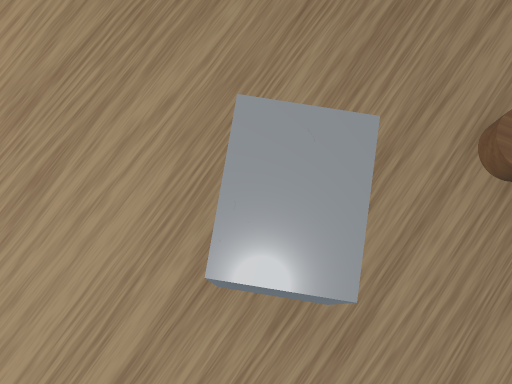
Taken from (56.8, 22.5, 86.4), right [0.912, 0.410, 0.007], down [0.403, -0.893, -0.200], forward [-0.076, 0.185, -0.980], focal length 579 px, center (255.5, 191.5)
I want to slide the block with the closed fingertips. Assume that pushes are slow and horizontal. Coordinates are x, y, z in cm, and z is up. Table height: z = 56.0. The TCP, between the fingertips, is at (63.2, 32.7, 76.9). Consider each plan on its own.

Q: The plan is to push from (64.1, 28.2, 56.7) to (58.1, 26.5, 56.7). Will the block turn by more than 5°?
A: Yes.

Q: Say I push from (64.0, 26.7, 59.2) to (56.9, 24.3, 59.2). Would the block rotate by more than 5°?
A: Yes

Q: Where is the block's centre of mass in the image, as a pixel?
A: (288, 212)

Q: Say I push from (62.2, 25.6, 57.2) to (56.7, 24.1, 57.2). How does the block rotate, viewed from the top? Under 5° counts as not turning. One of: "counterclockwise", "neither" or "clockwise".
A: clockwise
